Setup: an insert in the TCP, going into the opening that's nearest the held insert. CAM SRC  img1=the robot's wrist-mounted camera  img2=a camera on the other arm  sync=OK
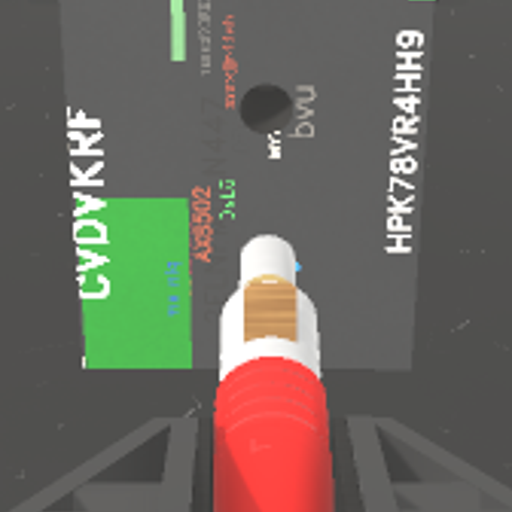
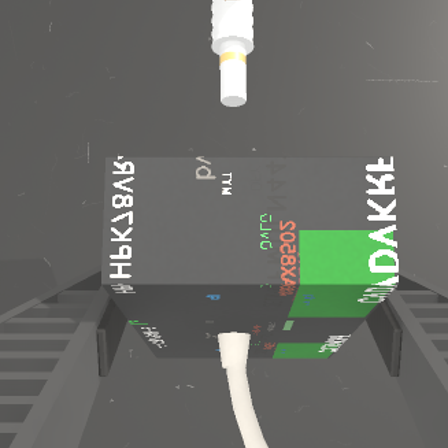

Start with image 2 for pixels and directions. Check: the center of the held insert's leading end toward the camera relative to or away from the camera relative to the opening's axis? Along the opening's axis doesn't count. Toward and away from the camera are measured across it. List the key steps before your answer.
Image 2: tip at [233, 101], opening at [234, 241]
Image 1: tip at [267, 258], opening at [266, 109]
Let g be the gap along the axis, d the offset away from image 2's camera, and s the offset to the right in image 2
s ≈ -0.1 mm
In image 2 it looks 27.9 mm out along the axis: 0.96 g - 0.27 d = 27.9
In image 1 it looks 13.7 mm out along the axis: 0.4 g + 0.92 d = 13.7
Solving: g = 29.6 mm, d = 2.0 mm
So: away
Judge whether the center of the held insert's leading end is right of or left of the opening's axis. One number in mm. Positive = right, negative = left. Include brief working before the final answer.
Tip at [233, 101], opening at [234, 241]
Gap along the axis ≈ 29.6 mm
Pushed straight in, it lands at [233, 244]
Its miss has a component of 0.6 px left
Scale that way ≈ 5.27 px/mm
Offset = 0.6 / 5.27 = 0.1 mm
So: -0.1
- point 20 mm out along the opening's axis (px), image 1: [266, 193]
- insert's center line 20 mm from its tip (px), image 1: [270, 371]
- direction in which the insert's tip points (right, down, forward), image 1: [-0.01, -0.59, 0.81]
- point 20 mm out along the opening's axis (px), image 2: [234, 142]
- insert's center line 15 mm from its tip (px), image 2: [232, 32]
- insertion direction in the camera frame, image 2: [0.00, 0.98, -0.21]
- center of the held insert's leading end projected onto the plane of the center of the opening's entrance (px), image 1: [267, 127]
